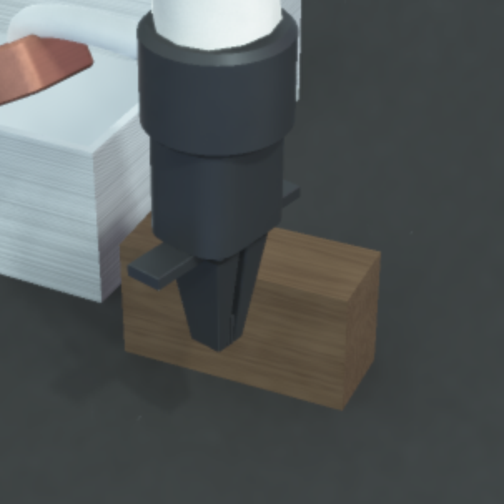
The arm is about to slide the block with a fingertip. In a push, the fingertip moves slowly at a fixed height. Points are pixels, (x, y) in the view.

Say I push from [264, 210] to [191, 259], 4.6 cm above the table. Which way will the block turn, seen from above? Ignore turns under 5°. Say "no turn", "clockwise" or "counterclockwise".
counterclockwise
